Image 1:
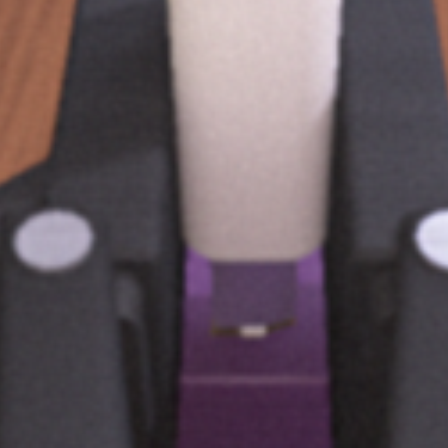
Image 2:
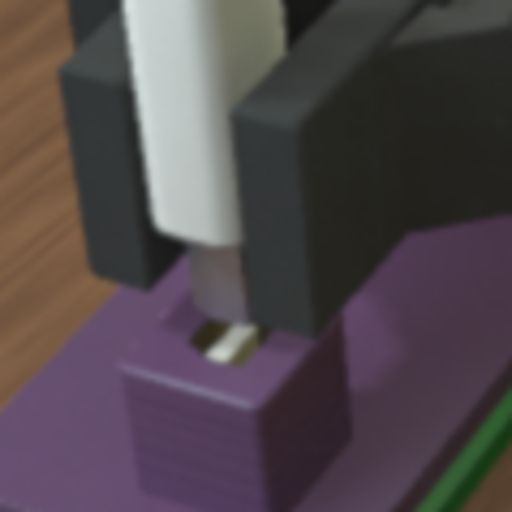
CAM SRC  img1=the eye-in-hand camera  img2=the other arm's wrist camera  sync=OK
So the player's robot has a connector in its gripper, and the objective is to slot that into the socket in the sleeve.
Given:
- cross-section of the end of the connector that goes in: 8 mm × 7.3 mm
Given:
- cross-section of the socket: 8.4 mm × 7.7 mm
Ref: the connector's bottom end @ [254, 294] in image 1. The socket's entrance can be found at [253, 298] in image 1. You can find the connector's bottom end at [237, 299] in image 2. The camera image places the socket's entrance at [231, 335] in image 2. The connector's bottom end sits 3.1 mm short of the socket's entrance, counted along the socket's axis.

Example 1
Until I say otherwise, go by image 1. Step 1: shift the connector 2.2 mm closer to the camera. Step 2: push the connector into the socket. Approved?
Not yet. That move goes the wrong way. Move the connector 2.2 mm farther from the camera. Then guide it straight in.
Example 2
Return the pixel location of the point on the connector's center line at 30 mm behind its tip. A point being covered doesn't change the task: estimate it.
[254, 30]
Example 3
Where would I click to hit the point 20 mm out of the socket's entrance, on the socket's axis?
[253, 140]
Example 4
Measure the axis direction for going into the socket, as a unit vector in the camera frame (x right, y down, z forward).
[0.00, 0.72, 0.69]
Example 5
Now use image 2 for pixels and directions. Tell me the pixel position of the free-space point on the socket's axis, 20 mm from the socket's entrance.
[212, 177]
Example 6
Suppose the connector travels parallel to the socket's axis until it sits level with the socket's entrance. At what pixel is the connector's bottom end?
[240, 323]
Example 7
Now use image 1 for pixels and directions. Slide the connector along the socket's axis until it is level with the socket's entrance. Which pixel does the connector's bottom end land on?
[254, 316]
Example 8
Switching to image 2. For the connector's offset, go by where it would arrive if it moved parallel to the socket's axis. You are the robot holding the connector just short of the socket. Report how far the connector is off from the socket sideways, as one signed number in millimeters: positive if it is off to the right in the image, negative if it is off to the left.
+1.1 mm
